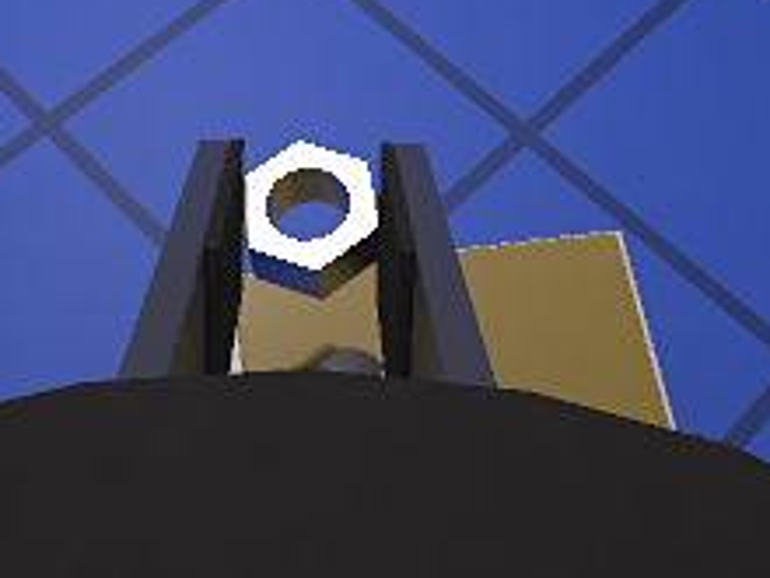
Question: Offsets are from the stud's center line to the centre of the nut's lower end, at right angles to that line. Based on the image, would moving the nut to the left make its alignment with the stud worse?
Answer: Yes
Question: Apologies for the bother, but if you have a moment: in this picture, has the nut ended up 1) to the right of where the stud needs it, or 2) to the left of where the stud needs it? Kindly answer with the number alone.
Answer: 2
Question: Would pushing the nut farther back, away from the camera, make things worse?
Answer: Yes
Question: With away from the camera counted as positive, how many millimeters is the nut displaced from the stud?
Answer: 16 mm
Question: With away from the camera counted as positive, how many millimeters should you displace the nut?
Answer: -16 mm
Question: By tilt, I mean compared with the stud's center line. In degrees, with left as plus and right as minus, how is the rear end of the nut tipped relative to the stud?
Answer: +5°
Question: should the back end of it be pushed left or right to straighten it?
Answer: right
